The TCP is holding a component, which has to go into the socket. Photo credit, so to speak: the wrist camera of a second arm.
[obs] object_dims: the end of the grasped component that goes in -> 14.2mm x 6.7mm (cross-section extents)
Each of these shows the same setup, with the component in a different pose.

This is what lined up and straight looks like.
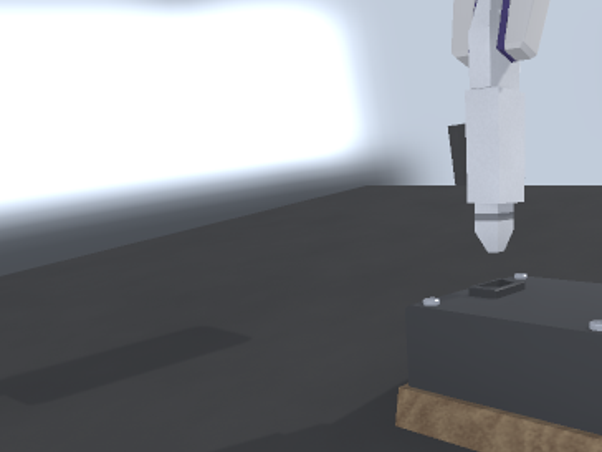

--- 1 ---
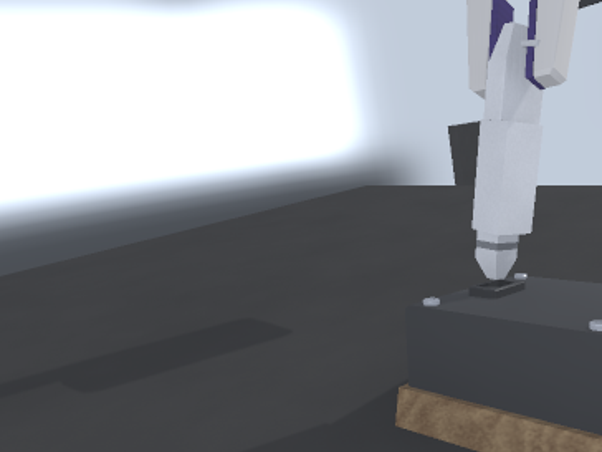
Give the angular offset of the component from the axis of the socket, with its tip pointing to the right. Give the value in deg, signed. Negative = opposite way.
-6
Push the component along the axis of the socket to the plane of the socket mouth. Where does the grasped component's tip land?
(497, 283)

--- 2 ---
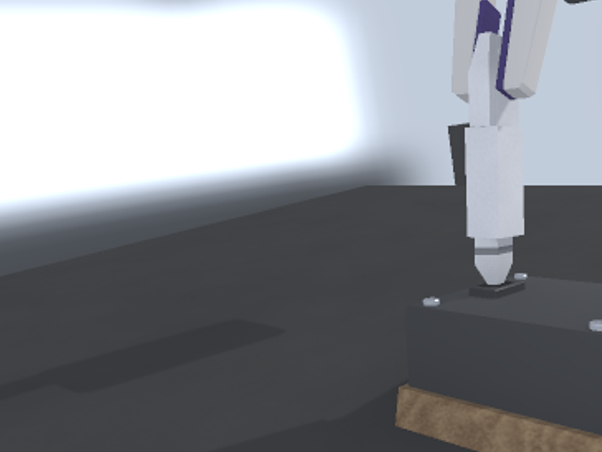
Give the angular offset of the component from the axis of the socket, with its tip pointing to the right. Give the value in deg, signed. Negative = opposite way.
0
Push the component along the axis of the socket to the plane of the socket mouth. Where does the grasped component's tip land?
(496, 283)

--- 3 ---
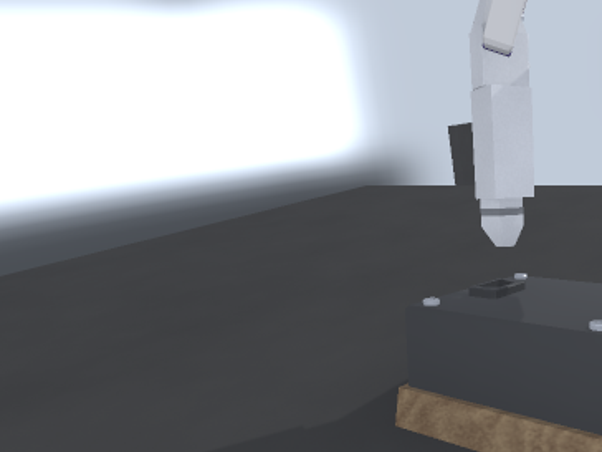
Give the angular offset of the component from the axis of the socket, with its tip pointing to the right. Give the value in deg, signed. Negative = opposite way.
2
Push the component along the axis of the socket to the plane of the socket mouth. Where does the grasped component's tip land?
(507, 282)

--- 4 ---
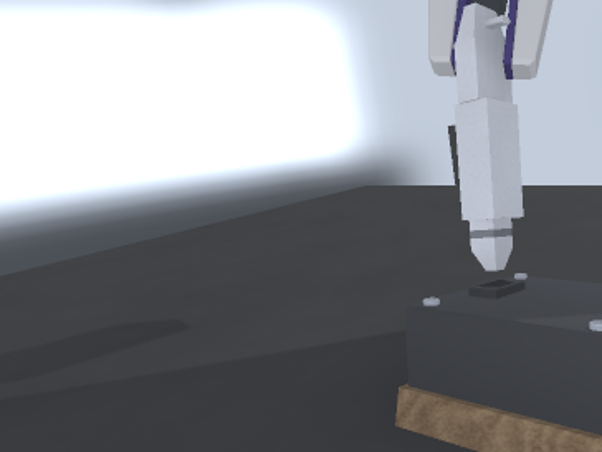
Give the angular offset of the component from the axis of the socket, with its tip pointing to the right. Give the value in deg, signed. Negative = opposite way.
3
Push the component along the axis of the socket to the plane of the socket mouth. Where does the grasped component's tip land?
(496, 290)

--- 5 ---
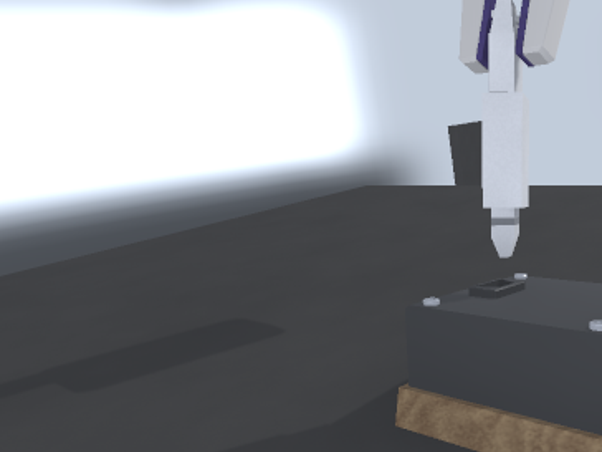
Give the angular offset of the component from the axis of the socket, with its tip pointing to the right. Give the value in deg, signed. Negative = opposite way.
-1
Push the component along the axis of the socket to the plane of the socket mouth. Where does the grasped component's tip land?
(506, 284)

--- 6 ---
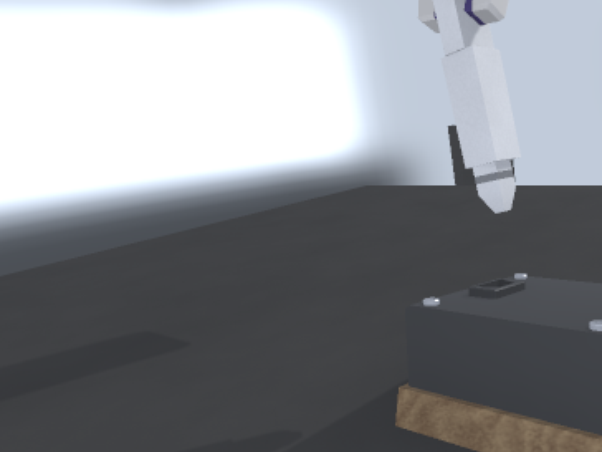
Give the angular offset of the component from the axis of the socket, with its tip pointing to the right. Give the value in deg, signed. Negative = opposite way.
12
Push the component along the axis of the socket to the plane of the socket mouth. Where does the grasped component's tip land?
(504, 281)

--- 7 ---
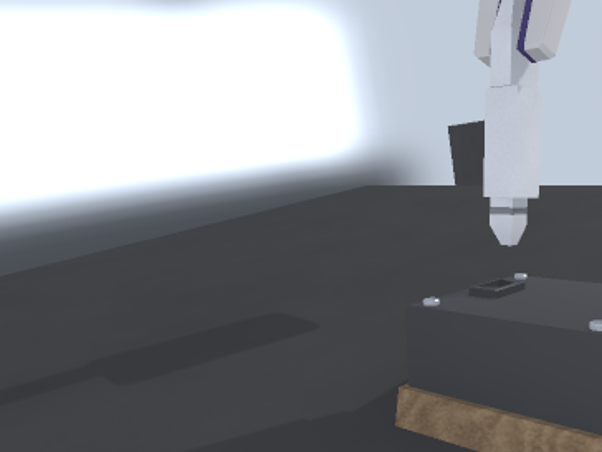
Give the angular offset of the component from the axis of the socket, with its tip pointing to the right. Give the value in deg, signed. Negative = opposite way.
-2
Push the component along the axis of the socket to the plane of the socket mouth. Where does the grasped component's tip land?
(510, 280)
